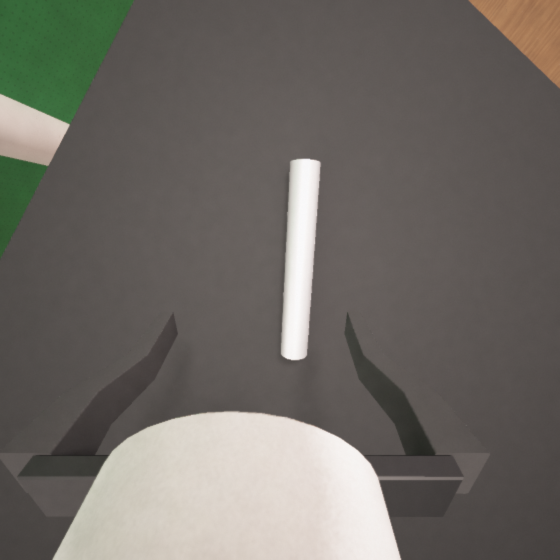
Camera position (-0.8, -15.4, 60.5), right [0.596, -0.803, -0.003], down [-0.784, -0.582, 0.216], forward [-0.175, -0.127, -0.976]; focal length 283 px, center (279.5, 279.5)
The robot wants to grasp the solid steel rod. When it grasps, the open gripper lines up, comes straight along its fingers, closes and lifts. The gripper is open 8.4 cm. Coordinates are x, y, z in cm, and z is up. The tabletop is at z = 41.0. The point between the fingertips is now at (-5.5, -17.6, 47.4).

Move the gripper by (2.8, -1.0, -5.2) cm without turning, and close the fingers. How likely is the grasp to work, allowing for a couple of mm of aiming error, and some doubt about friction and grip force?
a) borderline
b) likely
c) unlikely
b

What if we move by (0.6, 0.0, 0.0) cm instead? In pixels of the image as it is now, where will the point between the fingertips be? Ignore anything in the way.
(267, 314)

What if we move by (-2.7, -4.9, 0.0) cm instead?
(306, 413)

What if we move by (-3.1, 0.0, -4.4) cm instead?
(237, 334)

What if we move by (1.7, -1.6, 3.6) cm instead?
(317, 348)
